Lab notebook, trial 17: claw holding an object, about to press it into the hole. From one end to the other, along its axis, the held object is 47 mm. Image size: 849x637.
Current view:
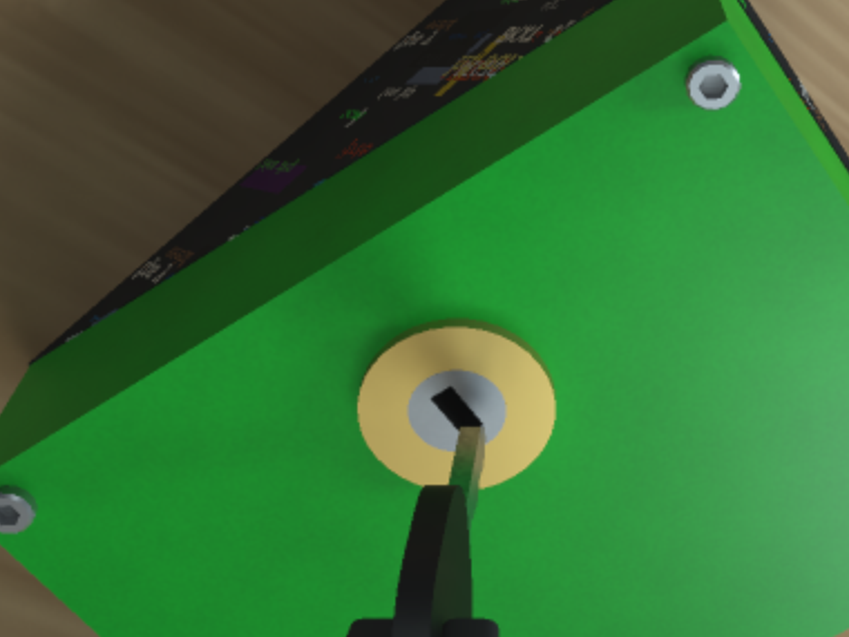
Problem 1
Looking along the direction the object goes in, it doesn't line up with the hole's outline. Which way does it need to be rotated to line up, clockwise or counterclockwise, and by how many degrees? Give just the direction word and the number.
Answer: counterclockwise 32
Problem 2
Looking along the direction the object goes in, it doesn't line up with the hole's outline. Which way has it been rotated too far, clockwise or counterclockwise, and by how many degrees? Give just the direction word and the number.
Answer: clockwise 32
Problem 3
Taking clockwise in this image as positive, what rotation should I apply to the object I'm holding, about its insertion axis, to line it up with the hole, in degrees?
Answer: -32°
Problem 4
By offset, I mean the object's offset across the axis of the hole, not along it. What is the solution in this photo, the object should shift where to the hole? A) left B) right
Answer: A
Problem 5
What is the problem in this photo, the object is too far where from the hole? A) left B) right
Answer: B
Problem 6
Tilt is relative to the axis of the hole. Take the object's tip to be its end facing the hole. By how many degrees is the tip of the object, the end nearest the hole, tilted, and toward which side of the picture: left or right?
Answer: 4° to the right
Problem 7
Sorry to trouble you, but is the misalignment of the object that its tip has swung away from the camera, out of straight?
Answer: No
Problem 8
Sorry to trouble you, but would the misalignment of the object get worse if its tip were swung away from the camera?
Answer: No
